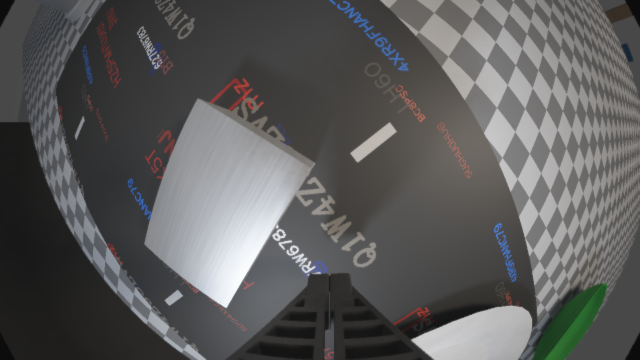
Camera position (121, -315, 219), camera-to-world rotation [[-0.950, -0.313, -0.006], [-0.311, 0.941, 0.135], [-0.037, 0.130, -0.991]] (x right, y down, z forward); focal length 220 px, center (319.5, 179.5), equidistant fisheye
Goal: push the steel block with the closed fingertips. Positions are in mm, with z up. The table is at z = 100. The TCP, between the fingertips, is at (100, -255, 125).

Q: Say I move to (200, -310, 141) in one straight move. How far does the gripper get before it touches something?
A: About 27 mm

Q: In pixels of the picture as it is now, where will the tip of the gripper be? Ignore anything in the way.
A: (156, 114)

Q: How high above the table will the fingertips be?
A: 41 mm
